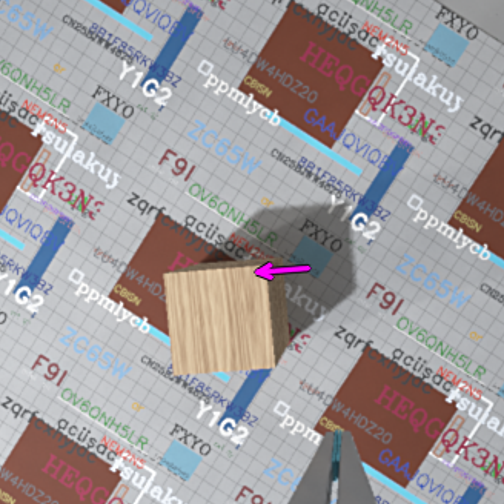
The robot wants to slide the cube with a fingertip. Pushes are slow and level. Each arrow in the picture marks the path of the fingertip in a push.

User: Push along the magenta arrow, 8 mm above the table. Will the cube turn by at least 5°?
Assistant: Yes.
